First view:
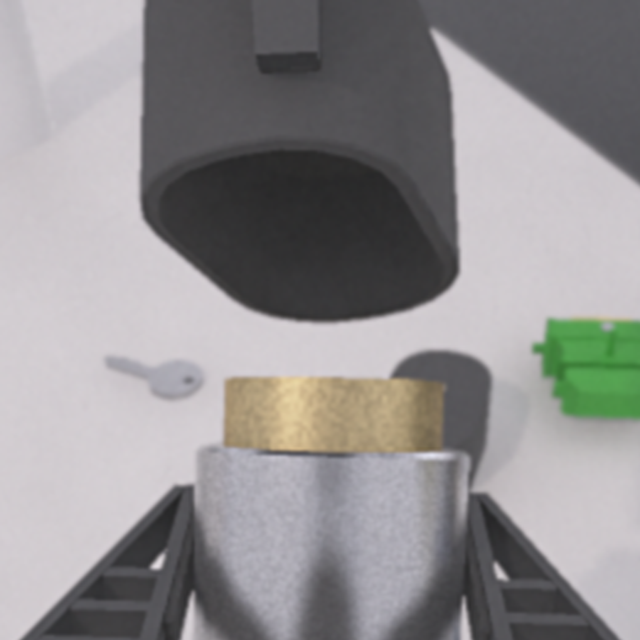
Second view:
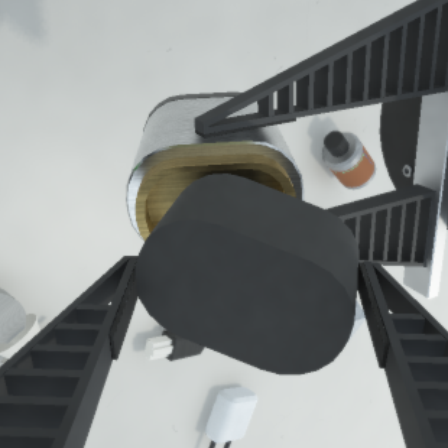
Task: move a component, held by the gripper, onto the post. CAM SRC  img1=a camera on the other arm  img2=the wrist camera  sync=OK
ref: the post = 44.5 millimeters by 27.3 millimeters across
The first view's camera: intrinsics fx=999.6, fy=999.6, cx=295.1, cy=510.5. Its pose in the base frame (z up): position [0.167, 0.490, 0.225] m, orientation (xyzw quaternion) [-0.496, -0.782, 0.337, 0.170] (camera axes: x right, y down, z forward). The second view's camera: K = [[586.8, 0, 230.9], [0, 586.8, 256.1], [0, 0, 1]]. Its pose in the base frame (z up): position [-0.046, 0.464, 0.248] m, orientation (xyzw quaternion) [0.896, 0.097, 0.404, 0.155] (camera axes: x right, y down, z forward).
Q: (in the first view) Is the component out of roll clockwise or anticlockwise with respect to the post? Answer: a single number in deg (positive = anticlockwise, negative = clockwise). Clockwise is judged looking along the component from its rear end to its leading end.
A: -20
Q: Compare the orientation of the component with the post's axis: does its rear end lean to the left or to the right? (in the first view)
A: Left
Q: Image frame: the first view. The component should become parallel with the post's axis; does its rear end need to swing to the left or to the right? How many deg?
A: Right, 2°
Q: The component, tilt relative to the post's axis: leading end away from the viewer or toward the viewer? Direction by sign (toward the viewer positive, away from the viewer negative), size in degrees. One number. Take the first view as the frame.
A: 16
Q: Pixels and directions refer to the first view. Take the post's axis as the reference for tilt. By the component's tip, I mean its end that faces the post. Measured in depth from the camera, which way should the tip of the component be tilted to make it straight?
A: Away from the camera
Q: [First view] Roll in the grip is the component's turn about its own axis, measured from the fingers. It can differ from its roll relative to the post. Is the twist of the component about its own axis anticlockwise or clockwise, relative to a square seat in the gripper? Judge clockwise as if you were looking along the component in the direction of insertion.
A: Clockwise
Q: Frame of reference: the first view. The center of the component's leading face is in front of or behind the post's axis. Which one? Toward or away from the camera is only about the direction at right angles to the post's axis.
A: In front
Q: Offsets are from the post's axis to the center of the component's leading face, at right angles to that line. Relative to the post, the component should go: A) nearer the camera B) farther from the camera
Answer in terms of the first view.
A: B
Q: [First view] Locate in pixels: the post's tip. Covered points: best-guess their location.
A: [333, 384]
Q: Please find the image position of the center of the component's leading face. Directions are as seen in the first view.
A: [311, 249]
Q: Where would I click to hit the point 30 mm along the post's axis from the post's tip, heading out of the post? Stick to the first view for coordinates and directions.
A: [339, 155]
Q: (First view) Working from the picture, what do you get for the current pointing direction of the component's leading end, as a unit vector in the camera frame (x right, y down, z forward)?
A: [0.01, 0.98, -0.20]
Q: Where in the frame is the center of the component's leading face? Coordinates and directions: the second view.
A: [262, 245]
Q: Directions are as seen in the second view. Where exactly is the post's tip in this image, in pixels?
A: [216, 212]
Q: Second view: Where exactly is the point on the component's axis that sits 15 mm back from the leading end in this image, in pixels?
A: [250, 276]
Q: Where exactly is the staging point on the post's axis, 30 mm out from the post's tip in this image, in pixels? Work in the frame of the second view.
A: [220, 262]
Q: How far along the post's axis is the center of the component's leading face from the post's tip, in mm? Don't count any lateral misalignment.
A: 16 mm
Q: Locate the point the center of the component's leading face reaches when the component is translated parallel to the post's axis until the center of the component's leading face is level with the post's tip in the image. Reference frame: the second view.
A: [256, 220]
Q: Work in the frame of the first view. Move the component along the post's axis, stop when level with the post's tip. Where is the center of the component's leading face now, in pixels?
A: [307, 380]
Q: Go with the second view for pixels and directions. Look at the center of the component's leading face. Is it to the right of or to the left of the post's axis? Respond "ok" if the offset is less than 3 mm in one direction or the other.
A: Right
